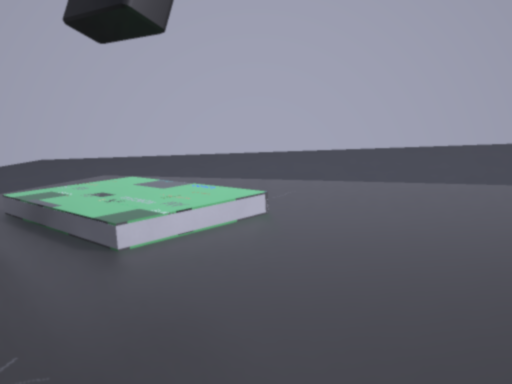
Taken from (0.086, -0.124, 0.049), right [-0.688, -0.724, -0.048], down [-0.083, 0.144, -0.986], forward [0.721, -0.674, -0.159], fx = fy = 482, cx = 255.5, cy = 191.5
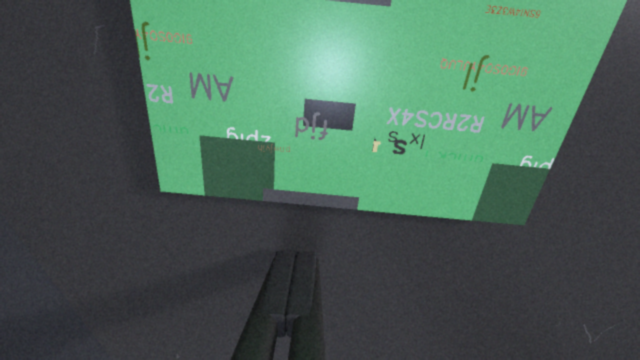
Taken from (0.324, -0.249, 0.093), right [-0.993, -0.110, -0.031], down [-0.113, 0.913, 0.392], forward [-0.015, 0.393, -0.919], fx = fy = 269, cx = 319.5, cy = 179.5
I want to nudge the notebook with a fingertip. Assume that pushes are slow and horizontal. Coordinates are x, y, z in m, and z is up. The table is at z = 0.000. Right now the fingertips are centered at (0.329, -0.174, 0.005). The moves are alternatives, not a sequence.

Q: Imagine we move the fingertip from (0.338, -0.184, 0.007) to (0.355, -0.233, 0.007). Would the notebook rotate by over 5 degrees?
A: Yes

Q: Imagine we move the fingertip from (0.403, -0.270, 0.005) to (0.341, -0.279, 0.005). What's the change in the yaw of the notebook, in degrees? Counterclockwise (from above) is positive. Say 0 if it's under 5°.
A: -19

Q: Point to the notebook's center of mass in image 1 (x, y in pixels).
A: (127, 203)

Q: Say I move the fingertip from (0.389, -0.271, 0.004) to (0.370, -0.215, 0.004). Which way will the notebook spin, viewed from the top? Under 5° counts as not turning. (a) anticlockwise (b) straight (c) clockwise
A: a

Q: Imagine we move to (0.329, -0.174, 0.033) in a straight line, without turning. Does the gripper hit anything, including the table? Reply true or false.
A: false

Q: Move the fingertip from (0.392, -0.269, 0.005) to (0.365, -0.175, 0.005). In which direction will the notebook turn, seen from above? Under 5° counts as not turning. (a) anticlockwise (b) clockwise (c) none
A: a

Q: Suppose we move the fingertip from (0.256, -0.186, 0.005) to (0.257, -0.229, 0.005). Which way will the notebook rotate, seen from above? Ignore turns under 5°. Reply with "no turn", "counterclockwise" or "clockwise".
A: counterclockwise

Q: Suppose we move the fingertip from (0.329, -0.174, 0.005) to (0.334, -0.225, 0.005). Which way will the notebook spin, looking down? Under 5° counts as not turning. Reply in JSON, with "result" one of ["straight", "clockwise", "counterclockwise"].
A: {"result": "clockwise"}

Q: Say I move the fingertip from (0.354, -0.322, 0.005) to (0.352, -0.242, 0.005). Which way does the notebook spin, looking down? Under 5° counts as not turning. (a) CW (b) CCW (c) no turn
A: b
